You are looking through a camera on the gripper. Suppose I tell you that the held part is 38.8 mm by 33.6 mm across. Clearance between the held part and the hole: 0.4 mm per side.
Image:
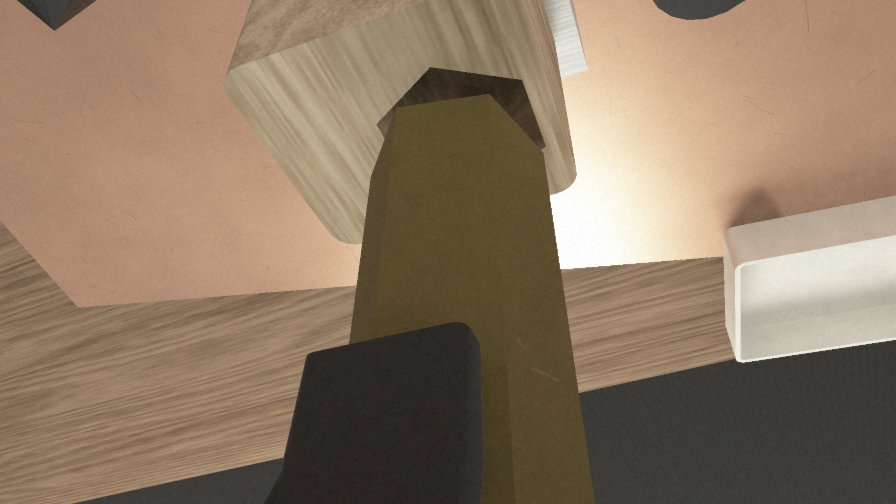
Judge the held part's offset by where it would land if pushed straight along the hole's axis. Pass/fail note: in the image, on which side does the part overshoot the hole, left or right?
Left

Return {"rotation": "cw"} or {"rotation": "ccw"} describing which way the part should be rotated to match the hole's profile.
{"rotation": "cw"}

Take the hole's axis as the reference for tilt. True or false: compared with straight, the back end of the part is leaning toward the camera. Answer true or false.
true

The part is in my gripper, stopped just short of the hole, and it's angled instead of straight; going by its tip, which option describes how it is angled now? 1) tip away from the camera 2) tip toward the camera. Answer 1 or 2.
1
